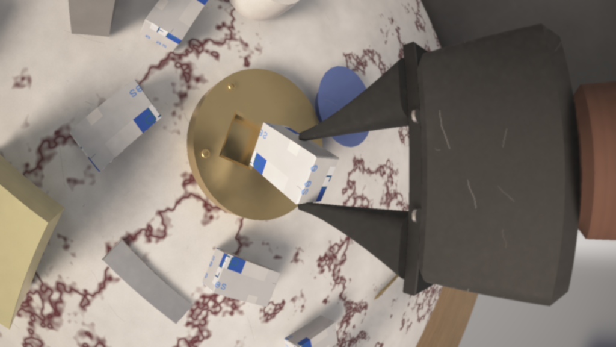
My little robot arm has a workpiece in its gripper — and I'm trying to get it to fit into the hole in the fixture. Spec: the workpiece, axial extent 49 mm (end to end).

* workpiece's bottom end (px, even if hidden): [268, 144]
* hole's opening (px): [243, 140]
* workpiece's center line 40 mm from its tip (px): [308, 173]
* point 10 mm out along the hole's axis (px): [250, 138]
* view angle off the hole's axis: 29°
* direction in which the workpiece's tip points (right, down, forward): [-0.65, -0.47, 0.59]
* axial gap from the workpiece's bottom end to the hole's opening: 18.3 mm
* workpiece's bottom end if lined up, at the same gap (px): [257, 137]
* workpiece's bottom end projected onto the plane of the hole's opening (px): [254, 146]

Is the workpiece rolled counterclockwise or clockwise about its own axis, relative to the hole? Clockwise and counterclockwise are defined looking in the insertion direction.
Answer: counterclockwise

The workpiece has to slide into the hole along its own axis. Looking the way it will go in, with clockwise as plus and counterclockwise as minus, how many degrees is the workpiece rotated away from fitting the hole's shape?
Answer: -18°

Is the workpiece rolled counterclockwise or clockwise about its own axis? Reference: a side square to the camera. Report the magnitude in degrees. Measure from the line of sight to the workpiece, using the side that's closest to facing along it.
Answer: counterclockwise, 23°

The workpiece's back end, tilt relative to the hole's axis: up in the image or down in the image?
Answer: down

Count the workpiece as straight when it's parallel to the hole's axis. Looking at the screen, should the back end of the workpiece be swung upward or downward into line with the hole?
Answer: upward

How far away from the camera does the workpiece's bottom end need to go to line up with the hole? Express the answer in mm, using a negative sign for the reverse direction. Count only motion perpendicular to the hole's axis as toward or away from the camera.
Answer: -7.7

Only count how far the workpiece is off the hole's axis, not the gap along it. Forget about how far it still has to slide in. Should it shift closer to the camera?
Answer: Yes
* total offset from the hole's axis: 9.6 mm
